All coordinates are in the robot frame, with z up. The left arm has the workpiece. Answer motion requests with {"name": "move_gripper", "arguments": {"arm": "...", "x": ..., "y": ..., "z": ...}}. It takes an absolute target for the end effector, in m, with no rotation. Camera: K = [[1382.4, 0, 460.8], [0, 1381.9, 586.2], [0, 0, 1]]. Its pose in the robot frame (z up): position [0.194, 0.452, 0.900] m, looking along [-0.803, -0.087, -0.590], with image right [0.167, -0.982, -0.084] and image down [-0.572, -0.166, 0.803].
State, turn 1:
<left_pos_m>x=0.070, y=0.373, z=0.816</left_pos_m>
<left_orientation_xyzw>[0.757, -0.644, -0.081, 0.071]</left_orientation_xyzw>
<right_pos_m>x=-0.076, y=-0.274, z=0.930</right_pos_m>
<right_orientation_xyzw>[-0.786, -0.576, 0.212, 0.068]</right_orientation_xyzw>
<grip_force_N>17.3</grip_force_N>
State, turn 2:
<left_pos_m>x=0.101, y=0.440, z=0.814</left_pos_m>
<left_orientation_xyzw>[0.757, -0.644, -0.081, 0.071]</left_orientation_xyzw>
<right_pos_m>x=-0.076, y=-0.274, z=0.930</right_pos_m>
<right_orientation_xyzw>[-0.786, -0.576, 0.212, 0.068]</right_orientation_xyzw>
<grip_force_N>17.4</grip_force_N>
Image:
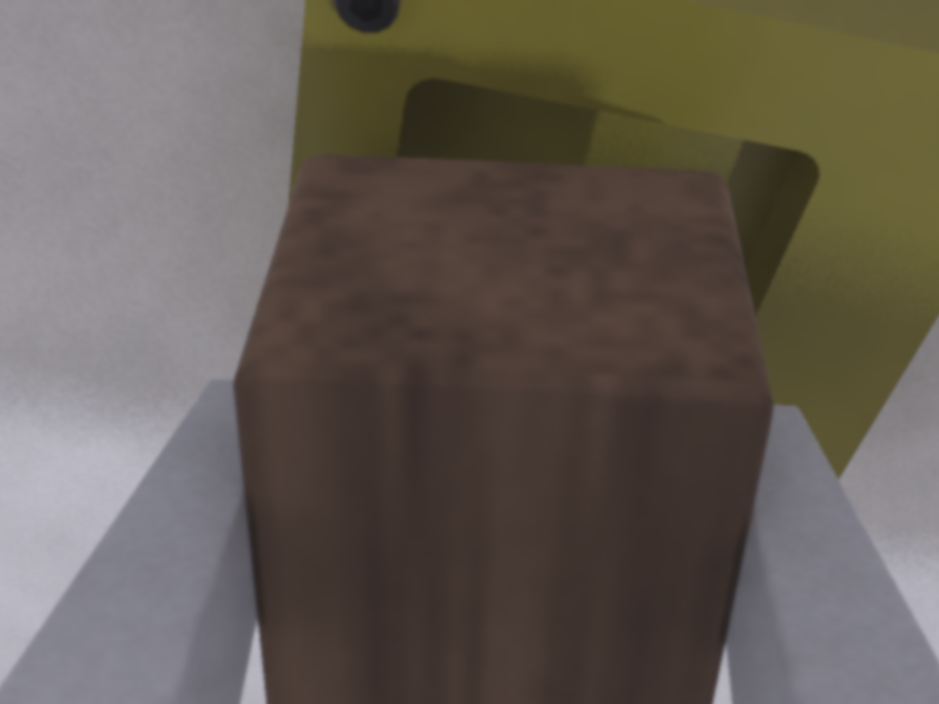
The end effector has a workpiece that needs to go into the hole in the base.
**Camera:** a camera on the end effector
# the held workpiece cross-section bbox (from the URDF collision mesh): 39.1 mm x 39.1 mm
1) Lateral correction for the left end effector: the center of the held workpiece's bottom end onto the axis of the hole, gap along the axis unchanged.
{"name": "move_gripper", "arguments": {"arm": "left", "x": 0.101, "y": 0.434, "z": 0.814}}
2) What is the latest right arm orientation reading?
[-0.786, -0.576, 0.212, 0.068]
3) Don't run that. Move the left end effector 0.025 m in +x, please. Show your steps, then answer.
Now at x=0.101, y=0.440, z=0.814
Move by x=0.025, y=0.000, z=0.000
x: 0.101 + 0.025 = 0.126
y: 0.440 + 0.000 = 0.440
z: 0.814 + 0.000 = 0.814
=> {"name": "move_gripper", "arguments": {"arm": "left", "x": 0.126, "y": 0.440, "z": 0.814}}
